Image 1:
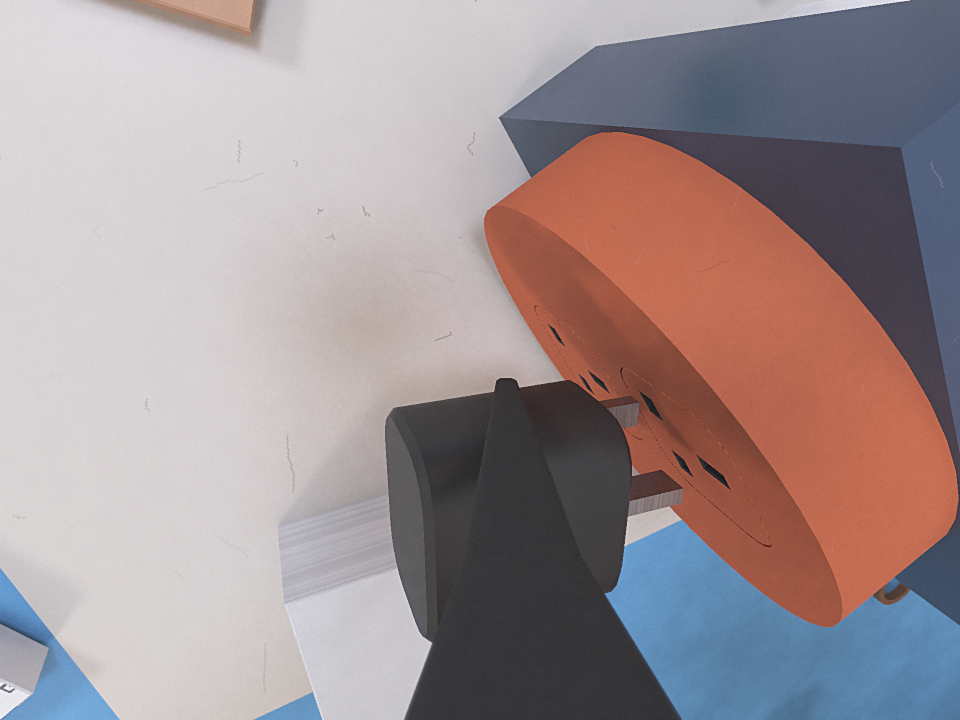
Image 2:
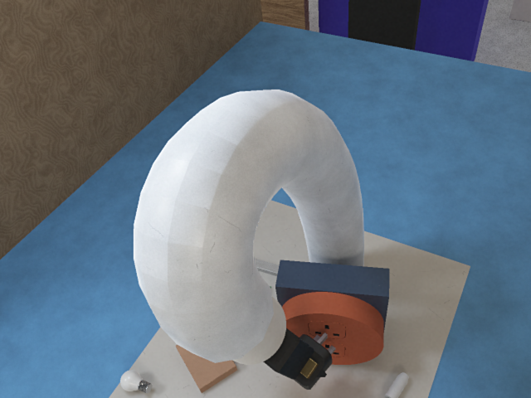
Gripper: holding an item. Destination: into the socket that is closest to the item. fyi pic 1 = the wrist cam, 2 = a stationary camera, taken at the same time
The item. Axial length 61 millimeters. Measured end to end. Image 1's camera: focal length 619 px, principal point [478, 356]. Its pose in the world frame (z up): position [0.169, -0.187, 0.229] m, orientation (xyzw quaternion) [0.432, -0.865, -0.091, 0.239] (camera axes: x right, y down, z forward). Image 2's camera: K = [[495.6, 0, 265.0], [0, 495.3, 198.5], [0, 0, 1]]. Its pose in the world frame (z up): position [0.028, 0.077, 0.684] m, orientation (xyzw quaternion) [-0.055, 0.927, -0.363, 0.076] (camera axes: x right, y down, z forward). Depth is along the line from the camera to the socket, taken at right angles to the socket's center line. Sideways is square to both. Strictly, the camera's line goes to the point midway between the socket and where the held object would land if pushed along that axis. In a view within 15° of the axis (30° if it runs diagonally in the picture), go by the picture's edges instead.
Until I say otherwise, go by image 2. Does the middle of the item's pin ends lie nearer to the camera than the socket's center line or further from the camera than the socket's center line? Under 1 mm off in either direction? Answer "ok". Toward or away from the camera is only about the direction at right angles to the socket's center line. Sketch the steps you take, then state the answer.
Image 2: leading end at [326, 337], socket at [327, 330]
Image 1: leading end at [653, 468], socket at [691, 455]
Let g be the gap along the axis, d the offset away from image 2's camera, and s the offset to the right in image 2
s ≈ 0.2 mm
In image 2 it looks 9.3 mm out along the axis: 0.88 g + 0.47 d = 9.3
In image 1 it looks -2.9 mm across the axis (down is positive): -0.78 d + 0.62 s = -2.9
Solving: g = 8.5 mm, d = 3.9 mm
Final answer: Further
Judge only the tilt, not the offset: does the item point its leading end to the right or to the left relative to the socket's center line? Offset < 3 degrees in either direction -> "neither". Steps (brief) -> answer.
Leading end at [326, 337]
20 mm back along its center line: [316, 349]
If it were straight, that would be at [324, 353]
The difference has a component of 9.1 px to the left
At about 0.85 px/mm, that's 9.1 / 0.85 = 10.7 mm
Its back end leans asin(10.7 / 20) = 32° that way, so its leading end points to the right
Final answer: Right
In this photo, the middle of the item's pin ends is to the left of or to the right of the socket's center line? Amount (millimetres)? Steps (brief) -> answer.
Leading end at [326, 337], socket at [327, 330]
Gap along the axis ≈ 8.5 mm
Pushed straight in, it lands at [327, 331]
Its miss has a component of 0.2 px to the right
Scale that way ≈ 0.83 px/mm
Offset = 0.2 / 0.83 = 0.2 mm
Final answer: 0.2 mm right
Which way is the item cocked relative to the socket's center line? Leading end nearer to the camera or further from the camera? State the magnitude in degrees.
1 degree nearer
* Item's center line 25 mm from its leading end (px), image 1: [559, 489]
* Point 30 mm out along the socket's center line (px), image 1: [590, 534]
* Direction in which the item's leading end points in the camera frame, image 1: [0.94, -0.13, 0.32]
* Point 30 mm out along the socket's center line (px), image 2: [324, 353]
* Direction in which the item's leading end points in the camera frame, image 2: [0.67, -0.58, 0.47]
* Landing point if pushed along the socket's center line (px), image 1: [681, 446]
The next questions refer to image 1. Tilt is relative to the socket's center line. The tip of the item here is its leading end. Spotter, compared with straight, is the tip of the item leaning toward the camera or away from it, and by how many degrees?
Away from the camera, 26°
